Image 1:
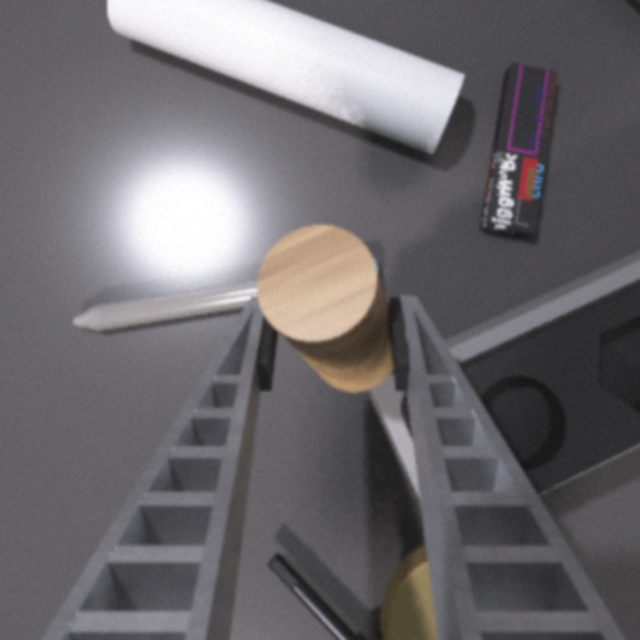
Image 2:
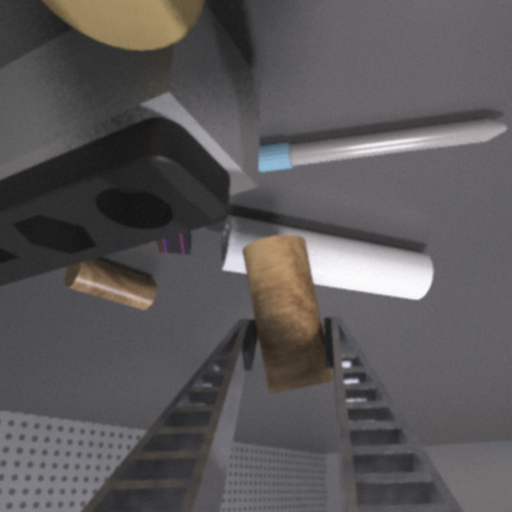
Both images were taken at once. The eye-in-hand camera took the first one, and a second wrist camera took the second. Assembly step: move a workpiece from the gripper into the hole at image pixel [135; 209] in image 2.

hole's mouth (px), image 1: (520, 422)
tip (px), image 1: (354, 346)
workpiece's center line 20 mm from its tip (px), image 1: (341, 324)
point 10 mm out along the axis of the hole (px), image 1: (533, 427)
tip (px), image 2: (274, 246)
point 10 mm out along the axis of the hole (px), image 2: (131, 238)
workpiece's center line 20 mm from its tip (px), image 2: (285, 303)
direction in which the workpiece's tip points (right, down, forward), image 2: [-0.20, -0.98, 0.10]
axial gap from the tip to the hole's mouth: 0.003 m
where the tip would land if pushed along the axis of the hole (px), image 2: (274, 238)
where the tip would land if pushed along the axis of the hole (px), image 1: (354, 346)

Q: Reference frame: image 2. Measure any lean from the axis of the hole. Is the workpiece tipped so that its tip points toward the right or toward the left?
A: Its tip points toward the left.

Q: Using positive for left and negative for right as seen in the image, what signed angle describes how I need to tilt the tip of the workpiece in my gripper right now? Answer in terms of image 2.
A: -13°

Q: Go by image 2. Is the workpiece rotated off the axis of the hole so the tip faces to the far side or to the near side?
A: near side

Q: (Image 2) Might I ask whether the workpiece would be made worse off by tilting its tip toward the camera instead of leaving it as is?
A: Yes

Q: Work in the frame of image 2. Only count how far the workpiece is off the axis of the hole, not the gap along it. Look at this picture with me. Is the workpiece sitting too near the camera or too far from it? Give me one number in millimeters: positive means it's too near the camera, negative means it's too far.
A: -7 mm

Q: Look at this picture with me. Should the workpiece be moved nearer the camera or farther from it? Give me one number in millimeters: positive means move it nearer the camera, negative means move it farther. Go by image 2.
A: +7 mm

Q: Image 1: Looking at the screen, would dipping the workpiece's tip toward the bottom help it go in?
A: No

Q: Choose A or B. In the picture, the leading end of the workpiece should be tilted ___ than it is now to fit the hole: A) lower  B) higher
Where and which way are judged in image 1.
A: B

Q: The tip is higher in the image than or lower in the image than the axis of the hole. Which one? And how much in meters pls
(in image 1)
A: 0.018 m higher

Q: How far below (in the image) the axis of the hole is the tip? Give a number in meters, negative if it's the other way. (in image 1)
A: -0.018
